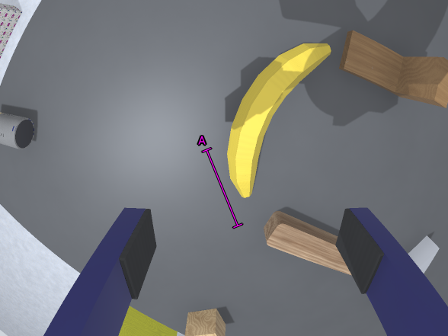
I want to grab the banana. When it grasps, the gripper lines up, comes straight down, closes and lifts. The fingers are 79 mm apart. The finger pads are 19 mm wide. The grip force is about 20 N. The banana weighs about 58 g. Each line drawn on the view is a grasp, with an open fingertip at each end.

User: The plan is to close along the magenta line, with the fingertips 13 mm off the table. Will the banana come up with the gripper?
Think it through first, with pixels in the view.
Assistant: Open fingertips: [206, 150] and [237, 225]
Way in: clear.
Between the pads: nothing. They close 2 mm to the side of it.
Answer: No.
